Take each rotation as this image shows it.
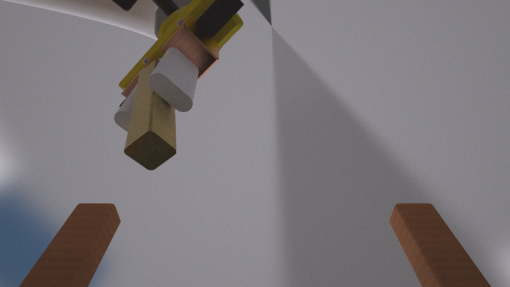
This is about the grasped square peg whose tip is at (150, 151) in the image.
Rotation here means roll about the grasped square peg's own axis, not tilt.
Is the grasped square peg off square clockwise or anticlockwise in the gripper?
clockwise
